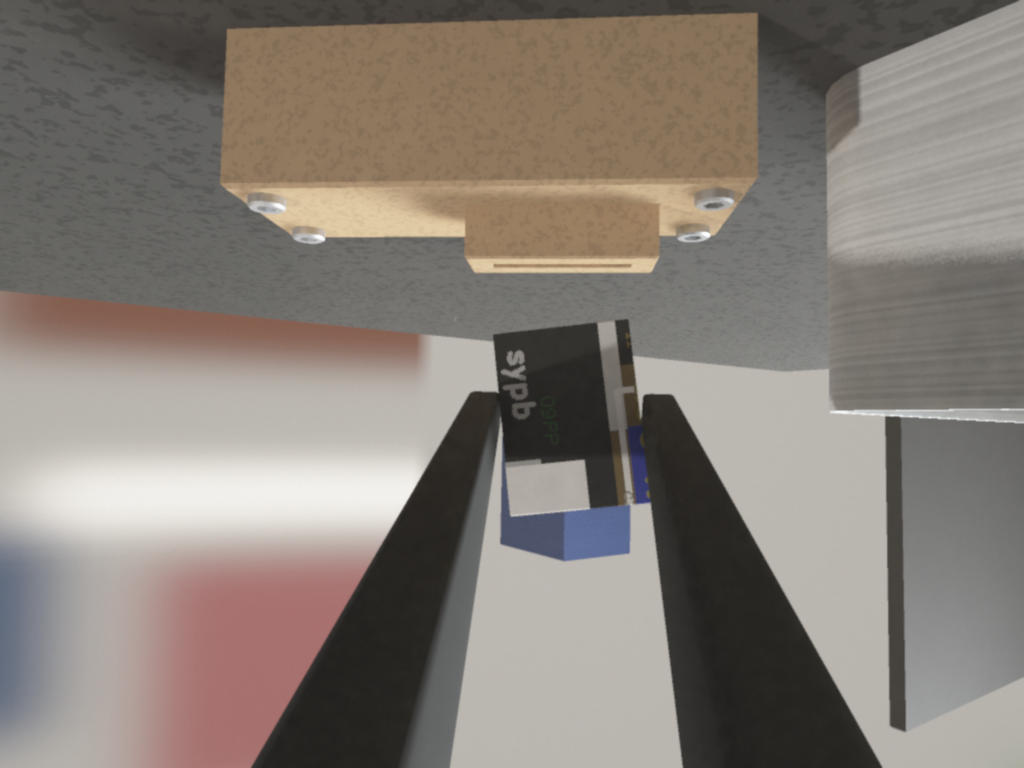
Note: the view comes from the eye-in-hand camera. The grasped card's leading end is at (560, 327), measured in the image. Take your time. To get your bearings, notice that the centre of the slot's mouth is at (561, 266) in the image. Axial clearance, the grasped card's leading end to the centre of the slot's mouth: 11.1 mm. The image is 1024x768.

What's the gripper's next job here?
Swing the grasped card's tail end 7 degrees to the left and 3 degrees further from the camera, pivoting on its leading end. Then slide it straight in.

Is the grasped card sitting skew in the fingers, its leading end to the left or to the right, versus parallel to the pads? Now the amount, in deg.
Left, 7 degrees

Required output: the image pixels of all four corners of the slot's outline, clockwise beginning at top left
(492, 264), (631, 264), (629, 267), (493, 267)

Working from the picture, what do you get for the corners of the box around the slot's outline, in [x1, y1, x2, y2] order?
[492, 264, 631, 267]

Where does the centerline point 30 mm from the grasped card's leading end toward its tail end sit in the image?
(578, 497)

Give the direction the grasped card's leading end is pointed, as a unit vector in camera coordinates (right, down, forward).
[-0.10, -0.99, 0.12]

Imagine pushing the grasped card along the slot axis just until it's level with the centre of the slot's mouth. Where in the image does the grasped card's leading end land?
(561, 266)

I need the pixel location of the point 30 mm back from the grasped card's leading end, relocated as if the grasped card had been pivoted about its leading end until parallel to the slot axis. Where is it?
(557, 497)
